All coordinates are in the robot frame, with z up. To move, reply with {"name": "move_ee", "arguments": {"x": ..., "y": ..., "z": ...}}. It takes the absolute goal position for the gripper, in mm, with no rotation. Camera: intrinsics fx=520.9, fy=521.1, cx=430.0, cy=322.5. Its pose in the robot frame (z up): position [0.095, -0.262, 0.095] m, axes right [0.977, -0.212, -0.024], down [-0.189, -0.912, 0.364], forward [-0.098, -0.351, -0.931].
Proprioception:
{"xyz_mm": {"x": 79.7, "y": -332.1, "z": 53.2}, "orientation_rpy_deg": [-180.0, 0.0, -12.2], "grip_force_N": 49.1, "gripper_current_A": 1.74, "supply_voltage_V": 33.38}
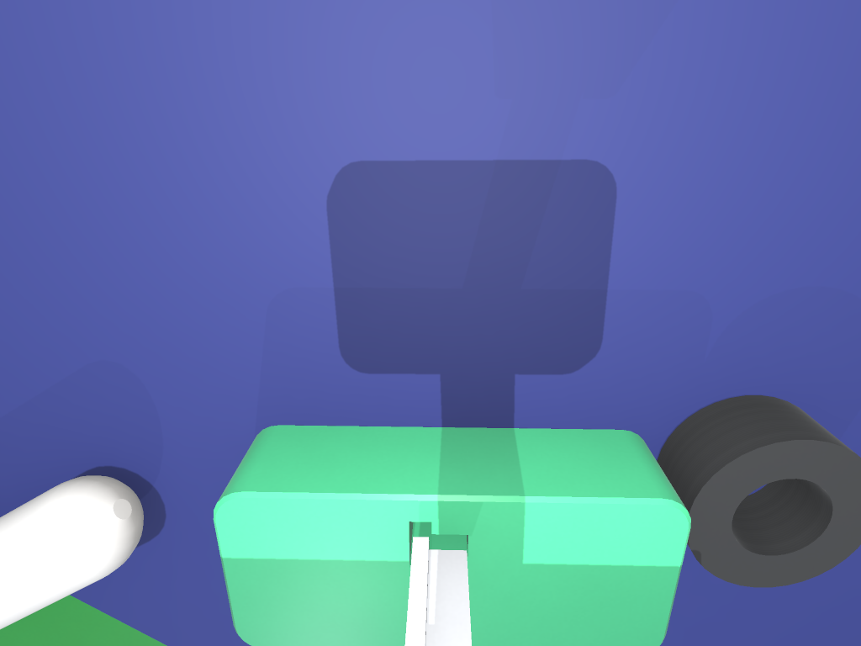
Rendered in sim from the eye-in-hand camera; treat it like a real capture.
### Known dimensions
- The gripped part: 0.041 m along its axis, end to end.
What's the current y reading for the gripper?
-332.1
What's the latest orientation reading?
[-180.0, 0.0, -12.2]
